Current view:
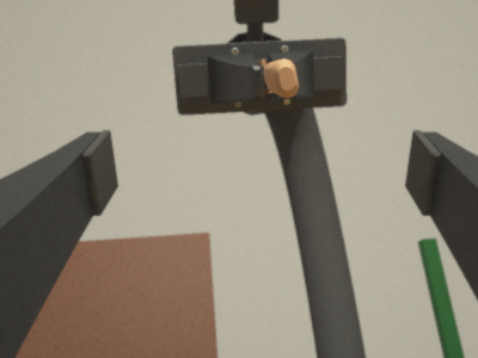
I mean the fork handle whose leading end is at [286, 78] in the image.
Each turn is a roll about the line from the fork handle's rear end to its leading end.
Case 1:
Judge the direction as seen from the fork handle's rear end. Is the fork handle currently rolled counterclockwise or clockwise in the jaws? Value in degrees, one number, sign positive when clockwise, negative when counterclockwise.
9
